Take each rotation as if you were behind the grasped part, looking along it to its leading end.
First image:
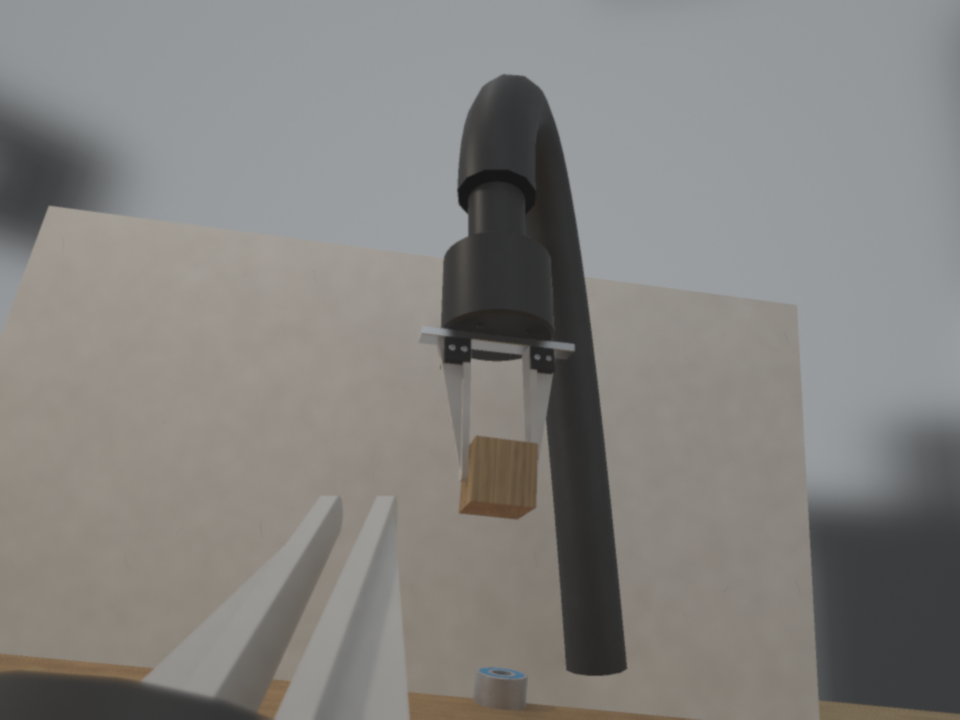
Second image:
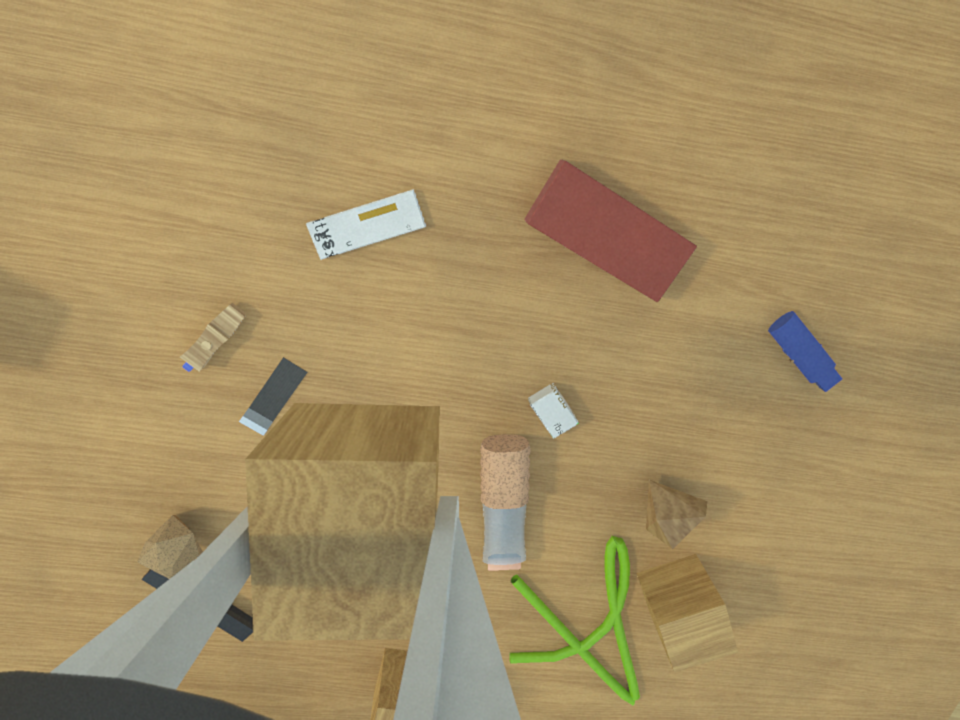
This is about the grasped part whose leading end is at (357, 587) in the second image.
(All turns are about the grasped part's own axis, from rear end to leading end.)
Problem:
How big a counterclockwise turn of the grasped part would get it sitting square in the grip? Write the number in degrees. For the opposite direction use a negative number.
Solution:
-3.8
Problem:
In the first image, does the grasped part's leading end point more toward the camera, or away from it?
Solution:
Toward
